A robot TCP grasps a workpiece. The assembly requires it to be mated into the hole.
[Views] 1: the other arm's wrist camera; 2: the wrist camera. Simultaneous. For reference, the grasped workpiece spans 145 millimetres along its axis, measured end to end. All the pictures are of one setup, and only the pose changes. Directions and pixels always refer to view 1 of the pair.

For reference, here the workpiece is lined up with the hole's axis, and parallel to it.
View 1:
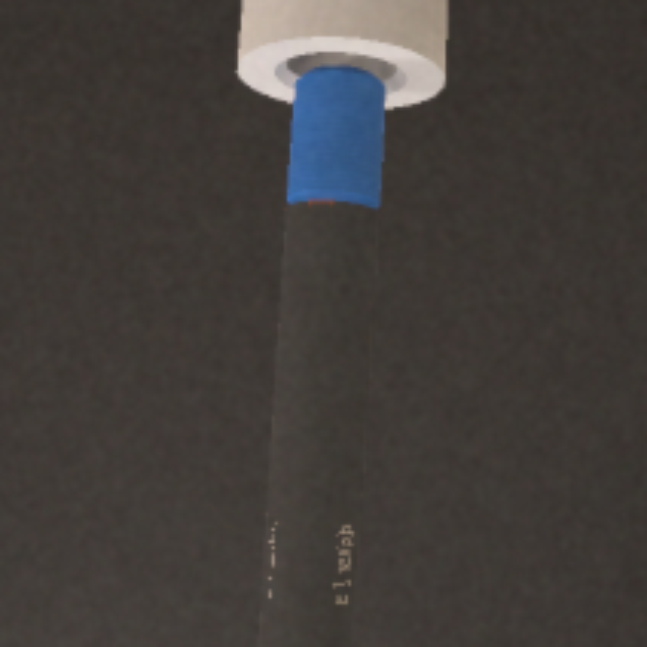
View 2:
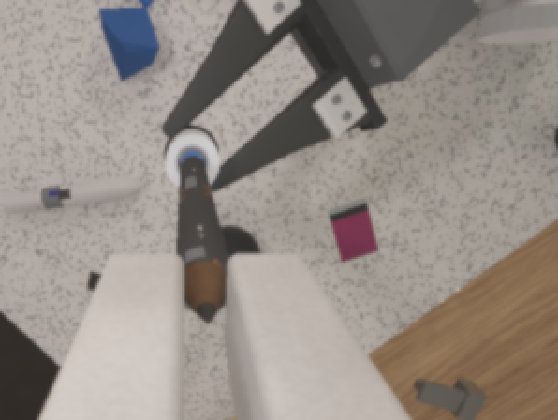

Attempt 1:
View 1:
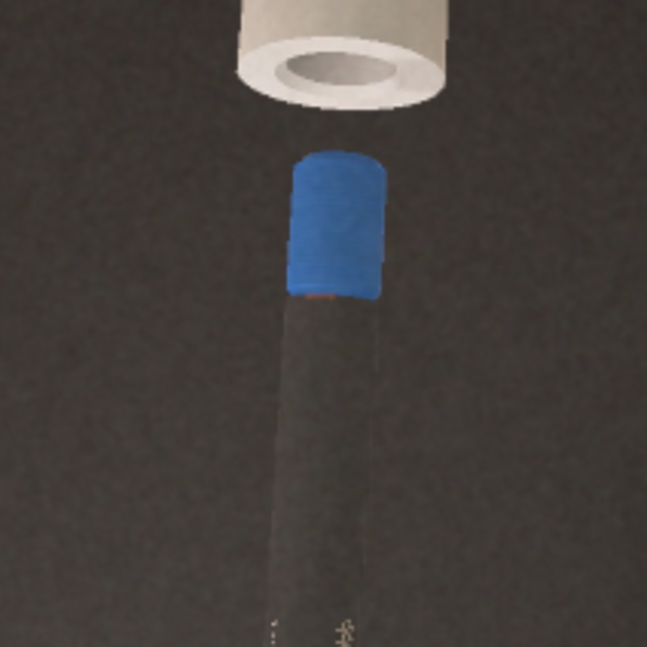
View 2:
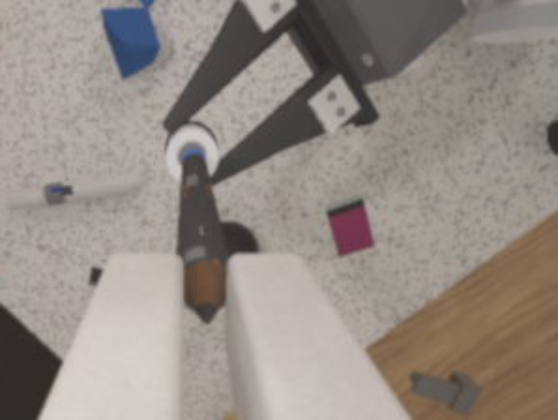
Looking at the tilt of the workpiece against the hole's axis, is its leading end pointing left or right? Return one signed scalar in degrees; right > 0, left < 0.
0

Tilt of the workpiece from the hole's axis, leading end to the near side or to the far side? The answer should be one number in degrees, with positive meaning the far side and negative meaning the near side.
0
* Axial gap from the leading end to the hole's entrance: 9.4 mm

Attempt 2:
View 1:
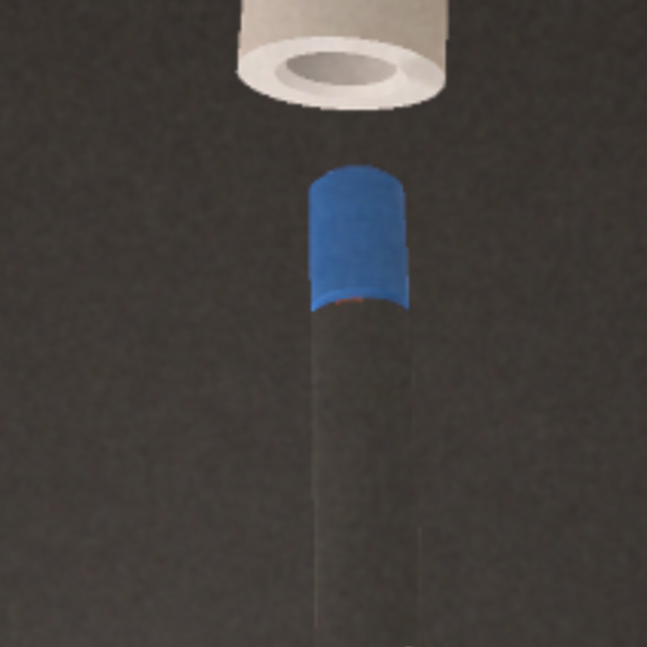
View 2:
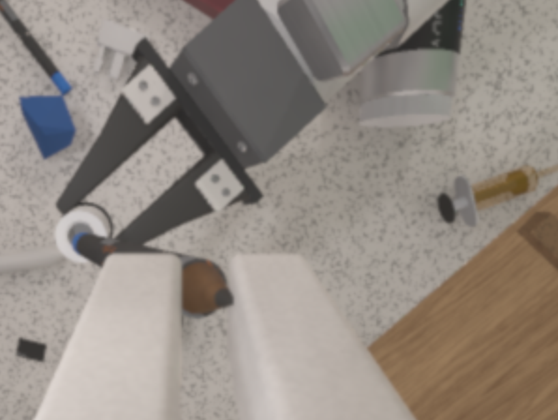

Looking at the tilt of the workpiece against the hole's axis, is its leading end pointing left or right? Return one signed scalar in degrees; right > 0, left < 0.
-5

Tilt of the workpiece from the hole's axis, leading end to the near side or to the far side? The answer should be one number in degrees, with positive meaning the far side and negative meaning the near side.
15
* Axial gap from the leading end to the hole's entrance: 11.9 mm

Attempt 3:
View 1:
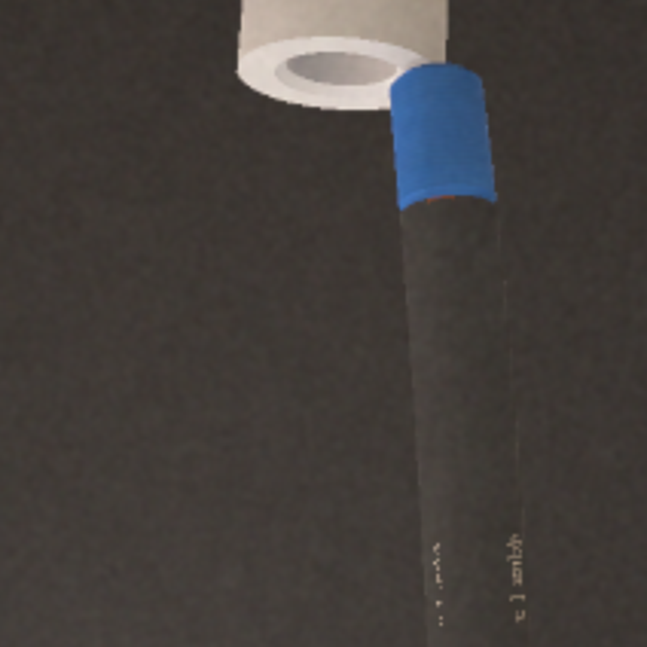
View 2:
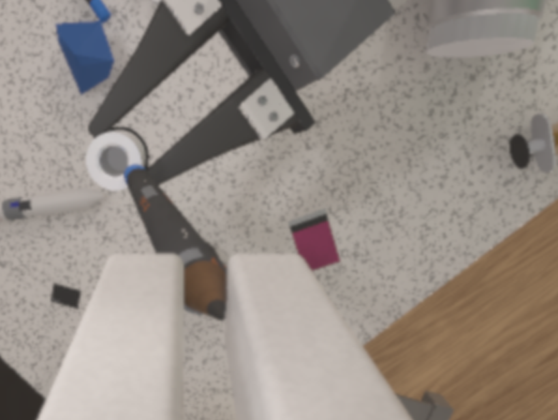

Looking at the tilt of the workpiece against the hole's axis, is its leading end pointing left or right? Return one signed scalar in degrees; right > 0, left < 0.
-7

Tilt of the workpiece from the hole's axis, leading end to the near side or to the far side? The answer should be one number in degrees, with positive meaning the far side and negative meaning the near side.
7
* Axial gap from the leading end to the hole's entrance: 0.8 mm
